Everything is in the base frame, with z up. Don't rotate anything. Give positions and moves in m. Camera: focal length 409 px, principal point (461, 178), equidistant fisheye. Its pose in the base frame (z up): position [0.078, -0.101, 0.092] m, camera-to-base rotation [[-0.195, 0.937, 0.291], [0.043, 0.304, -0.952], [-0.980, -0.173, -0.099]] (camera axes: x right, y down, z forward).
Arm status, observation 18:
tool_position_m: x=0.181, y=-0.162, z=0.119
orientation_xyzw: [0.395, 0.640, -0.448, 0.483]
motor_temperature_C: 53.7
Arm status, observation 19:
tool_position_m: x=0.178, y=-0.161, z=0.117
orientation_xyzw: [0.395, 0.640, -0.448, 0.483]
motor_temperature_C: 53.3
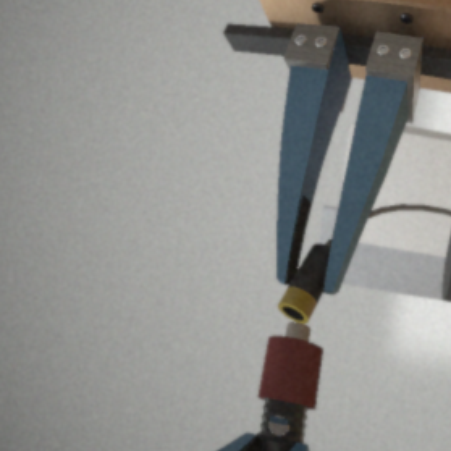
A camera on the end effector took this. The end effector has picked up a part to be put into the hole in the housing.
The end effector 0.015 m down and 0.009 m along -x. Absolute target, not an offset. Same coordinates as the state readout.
x=0.169, y=-0.161, z=0.102
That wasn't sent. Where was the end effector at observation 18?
x=0.181, y=-0.162, z=0.119
